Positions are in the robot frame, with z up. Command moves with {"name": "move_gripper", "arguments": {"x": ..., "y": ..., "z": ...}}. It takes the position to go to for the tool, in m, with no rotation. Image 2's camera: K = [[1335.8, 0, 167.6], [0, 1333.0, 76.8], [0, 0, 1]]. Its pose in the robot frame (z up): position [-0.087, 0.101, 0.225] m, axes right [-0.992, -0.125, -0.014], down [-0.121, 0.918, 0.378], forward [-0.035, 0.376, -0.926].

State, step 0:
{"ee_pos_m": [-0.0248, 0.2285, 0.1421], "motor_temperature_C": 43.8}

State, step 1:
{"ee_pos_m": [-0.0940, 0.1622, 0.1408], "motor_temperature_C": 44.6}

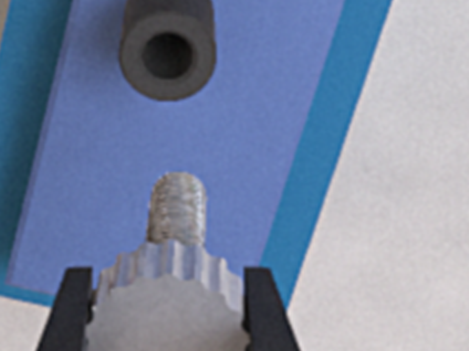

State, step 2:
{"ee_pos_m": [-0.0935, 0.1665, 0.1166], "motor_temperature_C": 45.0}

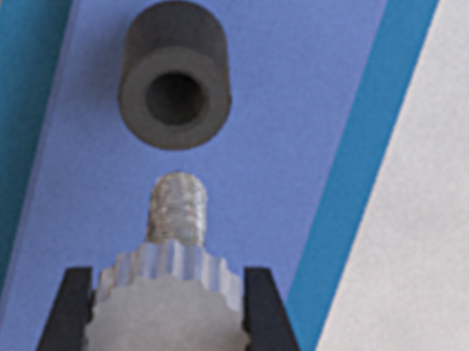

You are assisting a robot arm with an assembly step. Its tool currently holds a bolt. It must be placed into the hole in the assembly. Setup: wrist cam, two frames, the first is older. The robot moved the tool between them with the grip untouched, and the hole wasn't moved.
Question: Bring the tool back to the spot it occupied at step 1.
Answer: {"name": "move_gripper", "arguments": {"x": -0.0940, "y": 0.1622, "z": 0.1408}}
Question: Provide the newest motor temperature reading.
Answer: 45.0 C
